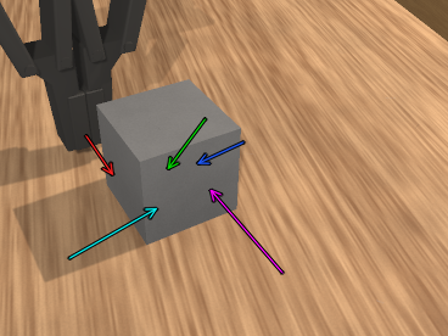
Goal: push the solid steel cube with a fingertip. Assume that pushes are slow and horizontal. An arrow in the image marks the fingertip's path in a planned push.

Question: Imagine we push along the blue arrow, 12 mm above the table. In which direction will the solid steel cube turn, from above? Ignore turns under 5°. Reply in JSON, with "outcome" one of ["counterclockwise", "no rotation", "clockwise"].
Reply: {"outcome": "no rotation"}

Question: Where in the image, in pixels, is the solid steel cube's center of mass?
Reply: (168, 158)
